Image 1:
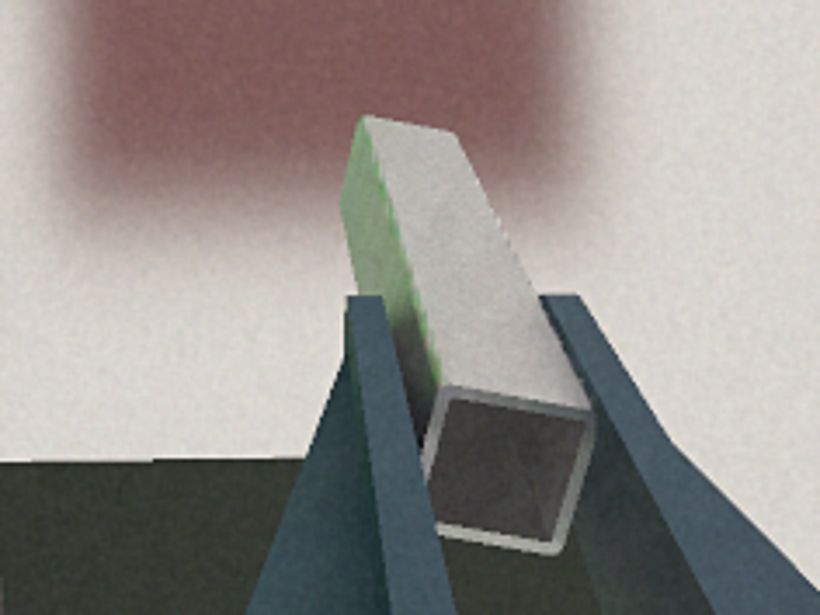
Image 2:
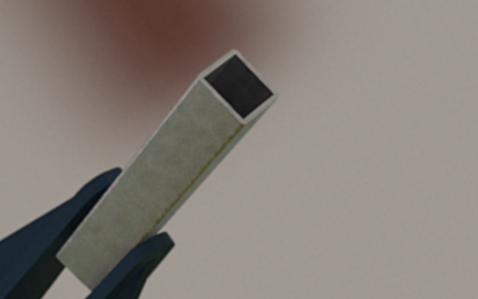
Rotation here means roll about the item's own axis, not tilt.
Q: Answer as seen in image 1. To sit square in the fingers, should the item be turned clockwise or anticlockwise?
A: Anticlockwise

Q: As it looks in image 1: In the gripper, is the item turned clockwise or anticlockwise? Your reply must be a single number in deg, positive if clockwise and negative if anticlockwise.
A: 12
